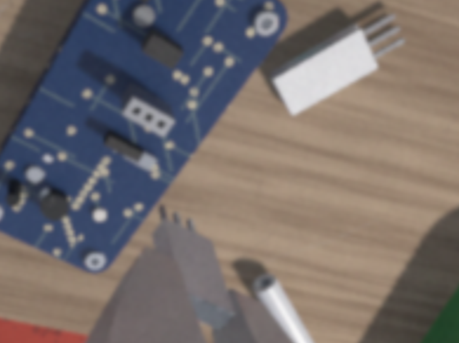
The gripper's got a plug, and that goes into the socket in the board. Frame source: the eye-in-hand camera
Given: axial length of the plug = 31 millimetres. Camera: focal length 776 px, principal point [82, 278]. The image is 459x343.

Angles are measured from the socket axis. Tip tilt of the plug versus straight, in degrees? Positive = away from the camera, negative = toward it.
-2°
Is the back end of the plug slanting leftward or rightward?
It slants rightward.
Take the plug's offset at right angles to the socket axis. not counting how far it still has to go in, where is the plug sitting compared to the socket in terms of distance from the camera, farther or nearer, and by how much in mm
farther, 5.8 mm
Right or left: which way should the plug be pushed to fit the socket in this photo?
It should be pushed to the left.
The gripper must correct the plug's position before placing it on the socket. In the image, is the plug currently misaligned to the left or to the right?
To the right
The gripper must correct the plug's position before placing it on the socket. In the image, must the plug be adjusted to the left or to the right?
To the left
